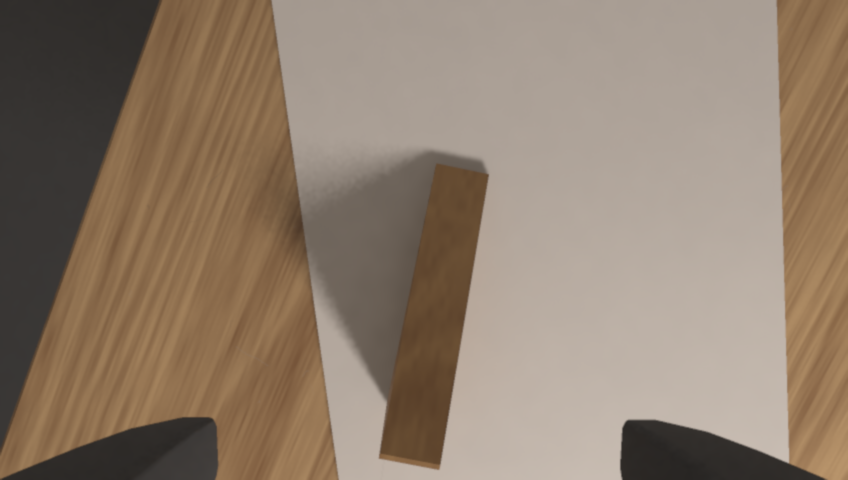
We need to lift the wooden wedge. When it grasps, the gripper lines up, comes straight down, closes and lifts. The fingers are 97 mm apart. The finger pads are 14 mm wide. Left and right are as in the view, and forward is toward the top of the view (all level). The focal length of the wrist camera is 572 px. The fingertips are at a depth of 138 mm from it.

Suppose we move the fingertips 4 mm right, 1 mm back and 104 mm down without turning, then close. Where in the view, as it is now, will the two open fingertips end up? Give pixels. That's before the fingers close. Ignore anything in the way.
[315, 325] and [545, 327]

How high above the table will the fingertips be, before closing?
8 mm

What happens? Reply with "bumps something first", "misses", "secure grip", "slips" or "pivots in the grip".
secure grip

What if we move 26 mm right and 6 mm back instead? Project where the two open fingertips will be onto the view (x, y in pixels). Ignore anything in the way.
[325, 467] and [725, 469]

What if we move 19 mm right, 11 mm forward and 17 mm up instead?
[277, 435] and [741, 438]

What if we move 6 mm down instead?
[226, 434] and [612, 436]

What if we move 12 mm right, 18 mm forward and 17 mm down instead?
[283, 351] and [648, 353]

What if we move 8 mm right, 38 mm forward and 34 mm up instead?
[185, 335] and [743, 339]

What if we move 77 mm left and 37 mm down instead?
[5, 387] and [326, 388]

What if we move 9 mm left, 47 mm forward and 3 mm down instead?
[175, 251] and [589, 254]

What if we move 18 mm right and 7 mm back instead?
[293, 471] and [693, 473]
